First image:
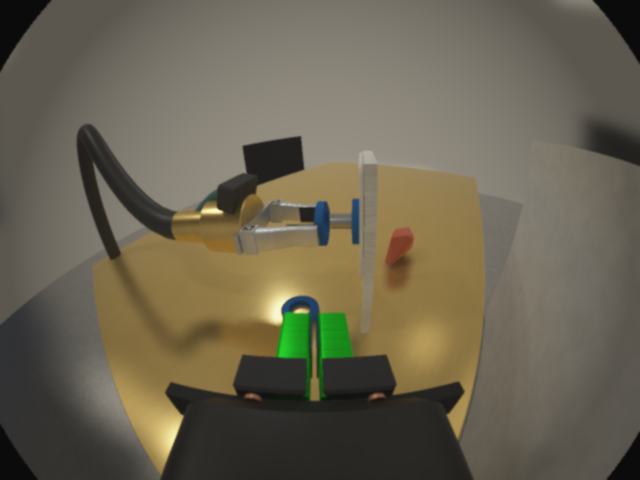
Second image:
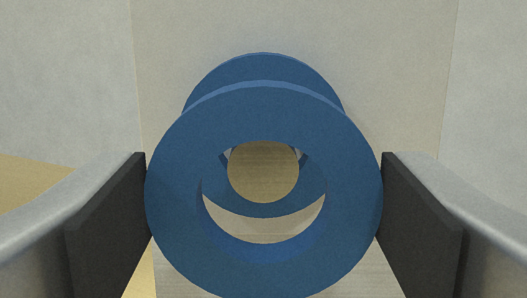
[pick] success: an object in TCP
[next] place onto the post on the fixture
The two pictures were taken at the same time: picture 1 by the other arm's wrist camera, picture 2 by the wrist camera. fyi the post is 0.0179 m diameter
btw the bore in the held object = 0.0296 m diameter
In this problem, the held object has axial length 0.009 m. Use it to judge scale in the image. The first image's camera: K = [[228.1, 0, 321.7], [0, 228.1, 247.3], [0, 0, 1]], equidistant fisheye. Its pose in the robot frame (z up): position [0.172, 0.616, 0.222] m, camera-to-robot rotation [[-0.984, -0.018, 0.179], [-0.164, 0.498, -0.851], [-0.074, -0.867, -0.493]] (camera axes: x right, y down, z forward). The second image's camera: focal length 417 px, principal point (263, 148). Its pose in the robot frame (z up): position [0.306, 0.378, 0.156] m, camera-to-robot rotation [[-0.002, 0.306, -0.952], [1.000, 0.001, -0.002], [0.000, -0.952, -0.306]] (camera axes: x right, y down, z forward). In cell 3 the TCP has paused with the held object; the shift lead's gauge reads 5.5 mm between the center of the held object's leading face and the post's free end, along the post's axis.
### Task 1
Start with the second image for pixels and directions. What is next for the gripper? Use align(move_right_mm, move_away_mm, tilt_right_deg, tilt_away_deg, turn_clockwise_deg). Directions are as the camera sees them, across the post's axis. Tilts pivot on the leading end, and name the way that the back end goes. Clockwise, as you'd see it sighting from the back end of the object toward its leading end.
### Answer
align(-0.2, -2.7, 0, 0, 0)
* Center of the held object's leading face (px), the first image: (326, 223)
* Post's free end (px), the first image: (331, 221)
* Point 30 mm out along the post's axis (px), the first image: (305, 221)
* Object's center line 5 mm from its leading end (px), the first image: (322, 223)
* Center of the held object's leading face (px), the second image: (263, 189)
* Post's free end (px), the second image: (263, 170)
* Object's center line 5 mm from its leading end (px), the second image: (263, 198)
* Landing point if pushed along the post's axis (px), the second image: (263, 180)
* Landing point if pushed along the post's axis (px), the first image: (331, 223)
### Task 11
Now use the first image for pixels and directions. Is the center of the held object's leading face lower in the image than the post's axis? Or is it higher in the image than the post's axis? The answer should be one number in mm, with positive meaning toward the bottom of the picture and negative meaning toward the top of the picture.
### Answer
2.6
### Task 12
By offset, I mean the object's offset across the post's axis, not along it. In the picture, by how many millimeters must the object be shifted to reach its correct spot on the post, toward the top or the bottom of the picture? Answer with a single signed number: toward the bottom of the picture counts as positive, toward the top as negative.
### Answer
-2.6 mm
